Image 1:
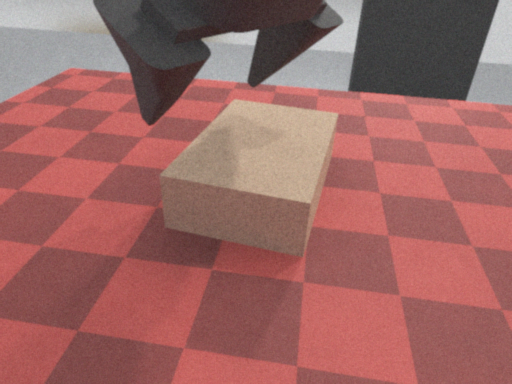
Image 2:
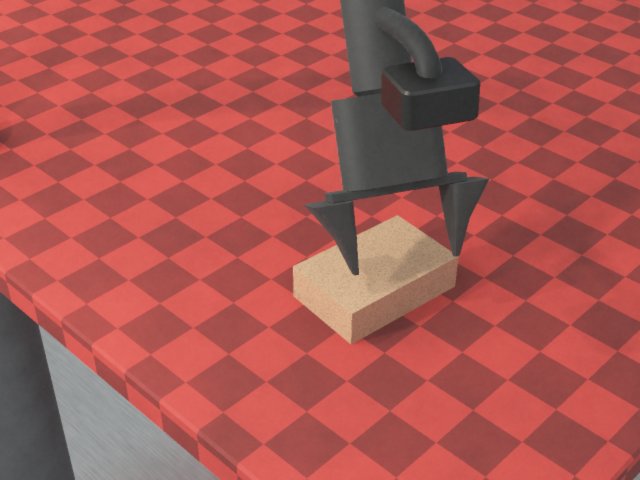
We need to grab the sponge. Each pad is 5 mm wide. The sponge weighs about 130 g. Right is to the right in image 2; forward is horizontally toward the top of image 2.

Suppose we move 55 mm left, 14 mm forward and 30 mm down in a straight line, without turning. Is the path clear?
No
